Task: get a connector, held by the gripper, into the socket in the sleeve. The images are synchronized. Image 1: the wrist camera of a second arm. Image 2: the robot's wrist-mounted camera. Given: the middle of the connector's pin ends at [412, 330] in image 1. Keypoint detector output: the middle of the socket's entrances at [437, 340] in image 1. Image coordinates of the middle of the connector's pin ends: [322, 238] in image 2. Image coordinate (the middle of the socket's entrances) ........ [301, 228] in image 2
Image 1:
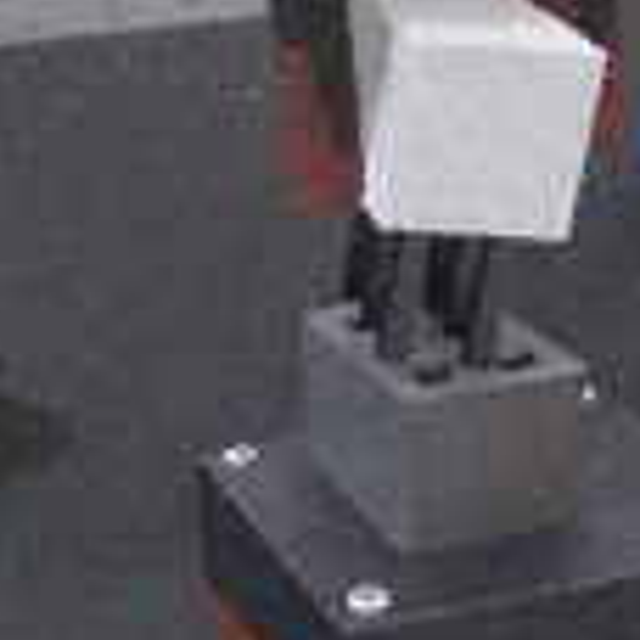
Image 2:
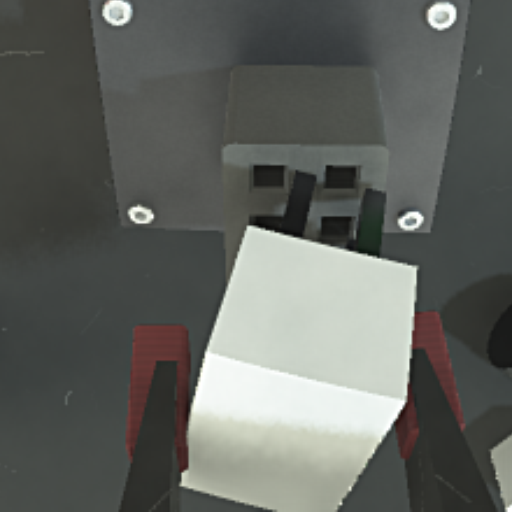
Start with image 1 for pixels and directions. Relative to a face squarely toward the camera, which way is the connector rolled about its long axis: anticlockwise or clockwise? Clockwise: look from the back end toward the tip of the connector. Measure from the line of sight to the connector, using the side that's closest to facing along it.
anticlockwise
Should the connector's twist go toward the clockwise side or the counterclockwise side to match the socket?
counterclockwise
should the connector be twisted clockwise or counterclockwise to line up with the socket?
counterclockwise
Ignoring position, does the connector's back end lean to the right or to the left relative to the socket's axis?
right
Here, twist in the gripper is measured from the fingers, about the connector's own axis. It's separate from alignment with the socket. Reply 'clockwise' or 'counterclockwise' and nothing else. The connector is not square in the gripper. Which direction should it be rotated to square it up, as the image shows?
counterclockwise
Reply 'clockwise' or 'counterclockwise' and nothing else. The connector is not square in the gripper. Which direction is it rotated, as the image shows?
clockwise
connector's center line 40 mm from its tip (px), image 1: [464, 48]
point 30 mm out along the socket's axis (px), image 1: [439, 132]
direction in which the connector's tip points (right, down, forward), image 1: [-0.10, 0.88, 0.47]
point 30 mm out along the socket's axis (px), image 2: [301, 368]
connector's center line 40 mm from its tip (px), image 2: [281, 425]
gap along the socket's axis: 1.9 mm
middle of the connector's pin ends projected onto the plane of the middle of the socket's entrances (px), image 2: [322, 231]
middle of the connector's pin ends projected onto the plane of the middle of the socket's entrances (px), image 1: [412, 343]
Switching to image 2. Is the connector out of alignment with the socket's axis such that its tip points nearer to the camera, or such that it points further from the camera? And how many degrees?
further, 4°
